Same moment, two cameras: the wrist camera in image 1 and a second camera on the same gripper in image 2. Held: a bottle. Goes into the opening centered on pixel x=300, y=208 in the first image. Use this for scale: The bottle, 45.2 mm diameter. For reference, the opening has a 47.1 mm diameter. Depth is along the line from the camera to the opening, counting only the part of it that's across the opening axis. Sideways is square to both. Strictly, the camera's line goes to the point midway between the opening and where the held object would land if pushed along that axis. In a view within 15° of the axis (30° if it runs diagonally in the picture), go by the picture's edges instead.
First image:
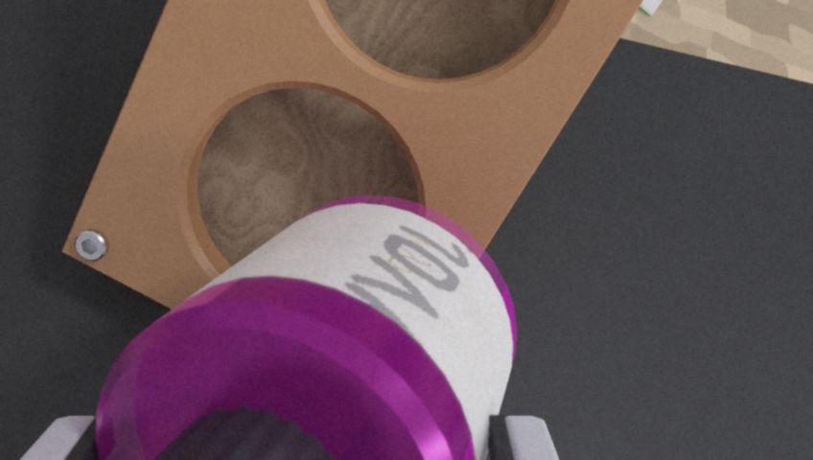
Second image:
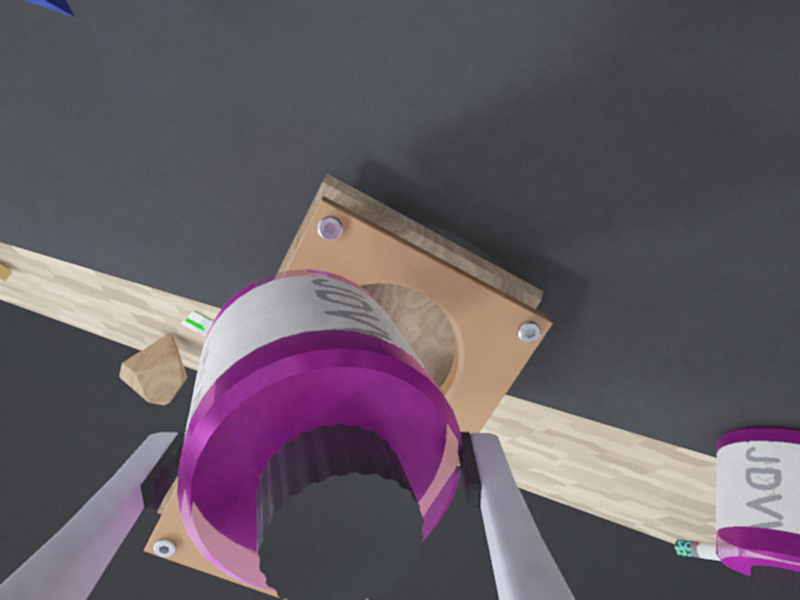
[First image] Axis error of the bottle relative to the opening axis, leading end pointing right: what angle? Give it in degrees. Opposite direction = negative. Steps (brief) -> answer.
Leading end at (386, 319)
30 mm back along its center line: (322, 409)
If it were straight, that would be at (364, 415)
The difference has a component of 39.7 px left
At about 7.43 px/mm, that's 39.7 / 7.43 = 5.3 mm
Its rear end leans asin(5.3 / 30) = 10° that way, so its leading end points right
=> 10
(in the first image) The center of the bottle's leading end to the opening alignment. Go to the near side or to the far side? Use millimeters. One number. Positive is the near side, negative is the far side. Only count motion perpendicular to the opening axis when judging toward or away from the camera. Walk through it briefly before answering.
The first image: leading end at (386, 319), opening at (300, 208)
The second image: leading end at (302, 357), opening at (380, 361)
Let g be the gap along the axis, d the offset away from the first image's camera, and s the offset to the right in the first image
s ≈ 22.9 mm
In the first image it looks 6.7 mm out along the axis: 0.35 g + 0.91 d - 0.21 s = 6.7
In the second image it looks -2.6 mm out along the axis: 0.43 g - 0.8 d - 0.43 s = -2.6
Solving: g = 23.5 mm, d = 3.6 mm
=> 3.6
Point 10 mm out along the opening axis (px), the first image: (288, 223)
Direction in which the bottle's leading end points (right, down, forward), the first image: [0.26, -0.29, 0.92]
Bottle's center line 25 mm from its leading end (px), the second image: (314, 410)
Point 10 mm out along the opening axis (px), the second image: (381, 377)
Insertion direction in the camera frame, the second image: [-0.07, -0.32, 0.95]
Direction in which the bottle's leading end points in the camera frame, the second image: [-0.26, -0.31, 0.91]
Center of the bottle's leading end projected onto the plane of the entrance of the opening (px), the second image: (311, 323)
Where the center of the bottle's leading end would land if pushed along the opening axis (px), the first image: (397, 270)
